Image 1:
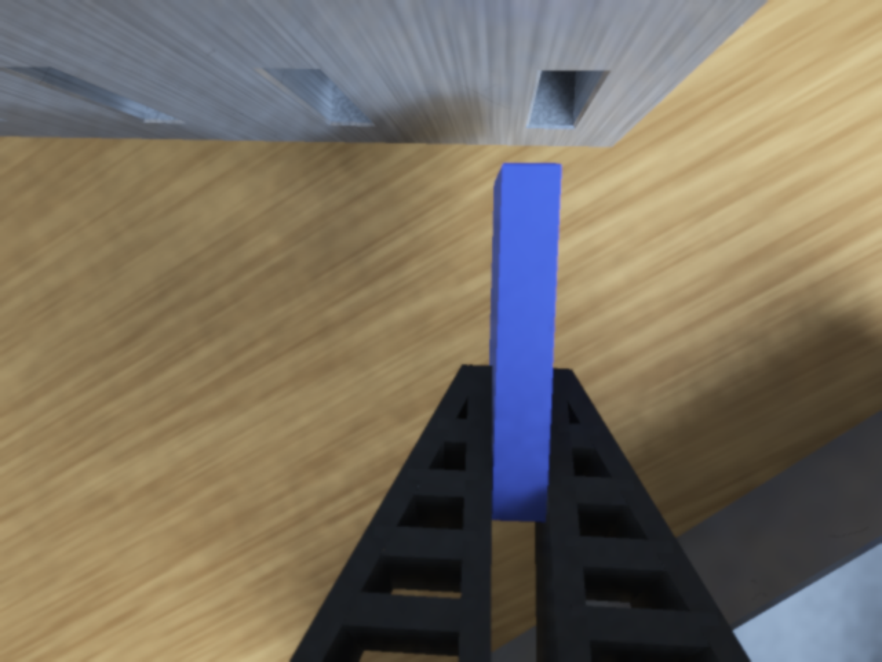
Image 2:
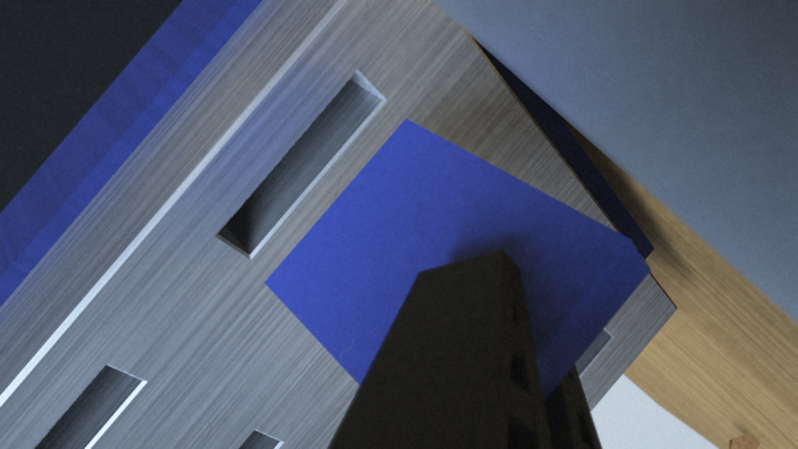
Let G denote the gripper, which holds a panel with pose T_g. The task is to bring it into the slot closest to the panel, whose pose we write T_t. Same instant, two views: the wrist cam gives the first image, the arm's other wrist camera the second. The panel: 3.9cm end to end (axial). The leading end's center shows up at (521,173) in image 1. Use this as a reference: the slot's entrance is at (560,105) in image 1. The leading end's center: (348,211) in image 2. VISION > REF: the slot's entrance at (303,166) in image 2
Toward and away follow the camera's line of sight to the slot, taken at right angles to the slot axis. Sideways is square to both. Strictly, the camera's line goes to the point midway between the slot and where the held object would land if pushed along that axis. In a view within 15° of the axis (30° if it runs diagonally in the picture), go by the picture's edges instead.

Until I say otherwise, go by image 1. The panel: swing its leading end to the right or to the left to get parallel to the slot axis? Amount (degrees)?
1° right
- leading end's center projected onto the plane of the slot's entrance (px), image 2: (319,185)
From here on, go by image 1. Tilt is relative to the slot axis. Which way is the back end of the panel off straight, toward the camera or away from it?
Away from the camera, by 3°.
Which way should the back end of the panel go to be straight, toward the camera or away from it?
Toward the camera, by 3°.
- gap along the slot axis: 8.3 mm
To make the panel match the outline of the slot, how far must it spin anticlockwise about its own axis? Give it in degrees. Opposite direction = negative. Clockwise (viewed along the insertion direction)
2
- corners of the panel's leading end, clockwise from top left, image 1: (502,162), (561,162), (534,181), (493,181)
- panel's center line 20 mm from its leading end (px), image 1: (516,332)
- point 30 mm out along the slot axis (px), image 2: (423,272)
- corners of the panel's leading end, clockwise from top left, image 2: (405,117), (428,144), (292,302), (263,281)
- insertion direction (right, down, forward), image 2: [-0.53, -0.44, 0.73]
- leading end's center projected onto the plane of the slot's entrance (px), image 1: (524,103)
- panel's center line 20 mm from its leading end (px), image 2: (435,278)
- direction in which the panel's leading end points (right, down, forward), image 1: [0.01, -0.99, -0.17]
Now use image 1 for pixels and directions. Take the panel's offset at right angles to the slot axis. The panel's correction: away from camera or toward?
Away from the camera.
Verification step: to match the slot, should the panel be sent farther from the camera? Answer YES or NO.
YES
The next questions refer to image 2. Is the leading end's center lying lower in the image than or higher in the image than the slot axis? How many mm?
0.4 mm lower
